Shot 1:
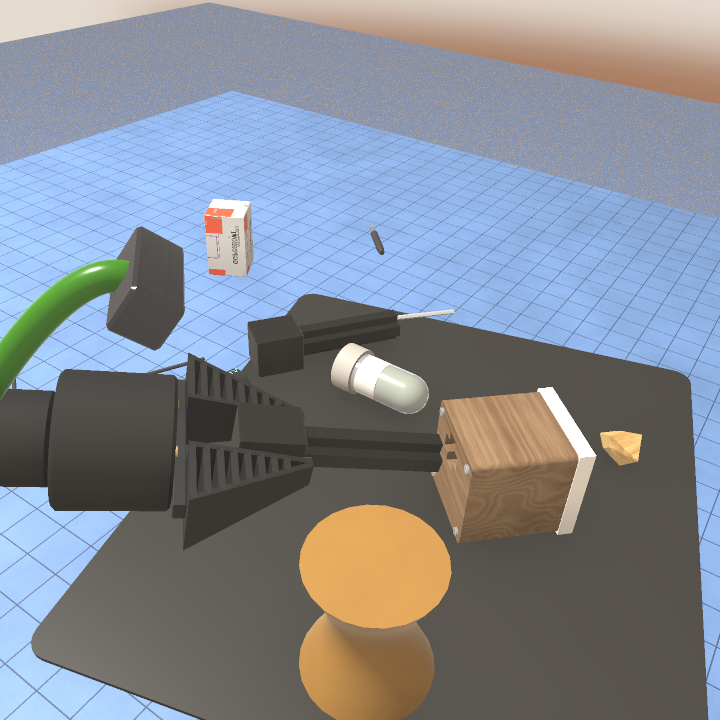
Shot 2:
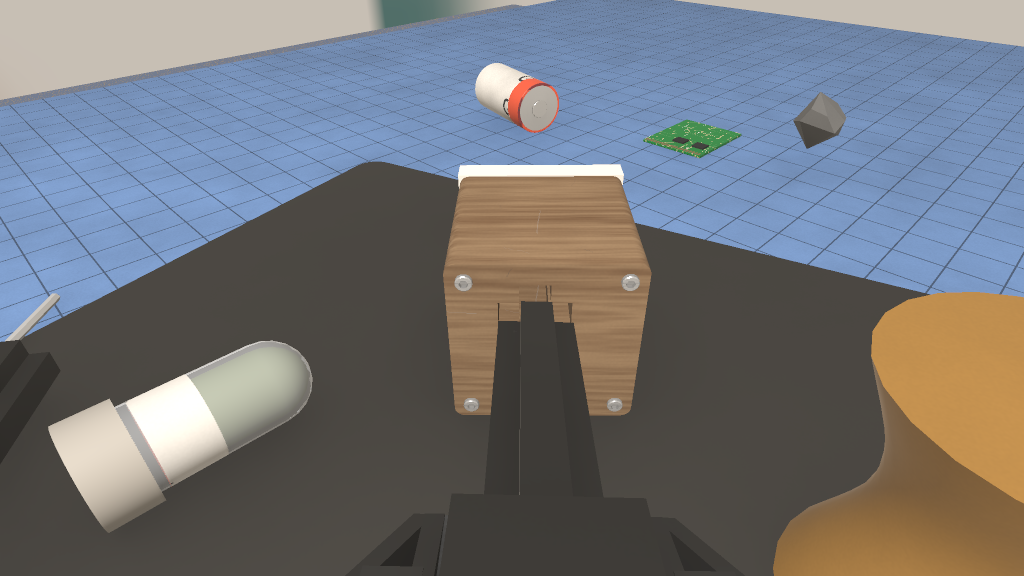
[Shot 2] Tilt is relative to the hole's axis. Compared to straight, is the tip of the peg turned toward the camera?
No

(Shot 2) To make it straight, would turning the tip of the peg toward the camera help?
Yes

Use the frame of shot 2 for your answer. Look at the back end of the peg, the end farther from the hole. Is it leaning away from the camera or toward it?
Toward it
